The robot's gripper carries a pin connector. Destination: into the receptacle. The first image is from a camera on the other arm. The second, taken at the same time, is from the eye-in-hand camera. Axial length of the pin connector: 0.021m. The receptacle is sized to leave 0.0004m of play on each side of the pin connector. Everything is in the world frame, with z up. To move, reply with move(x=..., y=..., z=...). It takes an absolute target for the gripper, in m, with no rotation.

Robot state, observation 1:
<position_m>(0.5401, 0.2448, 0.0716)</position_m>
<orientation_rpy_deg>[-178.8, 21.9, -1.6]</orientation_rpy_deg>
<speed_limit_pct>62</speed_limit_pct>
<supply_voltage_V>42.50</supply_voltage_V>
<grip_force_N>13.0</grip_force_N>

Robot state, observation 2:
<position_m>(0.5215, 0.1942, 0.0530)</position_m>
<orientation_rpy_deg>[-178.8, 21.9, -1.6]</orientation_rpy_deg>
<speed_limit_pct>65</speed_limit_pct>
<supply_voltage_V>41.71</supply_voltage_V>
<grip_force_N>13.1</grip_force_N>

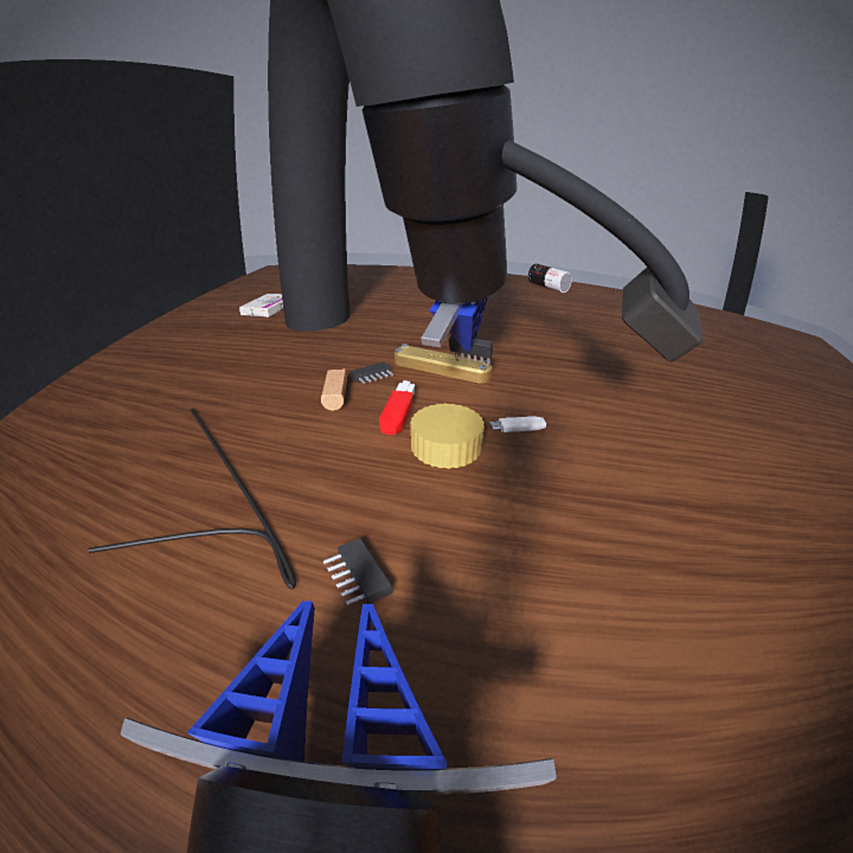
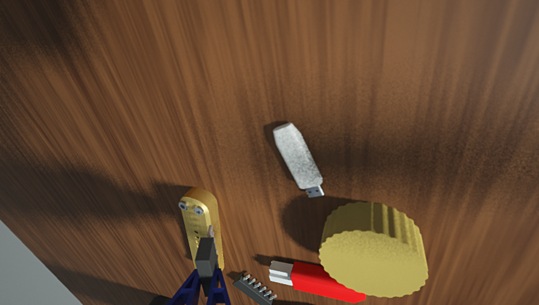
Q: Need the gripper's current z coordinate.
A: 0.0530 m
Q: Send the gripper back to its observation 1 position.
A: move(x=0.5401, y=0.2448, z=0.0716)
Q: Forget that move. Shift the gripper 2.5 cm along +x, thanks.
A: move(x=0.5465, y=0.1942, z=0.0530)
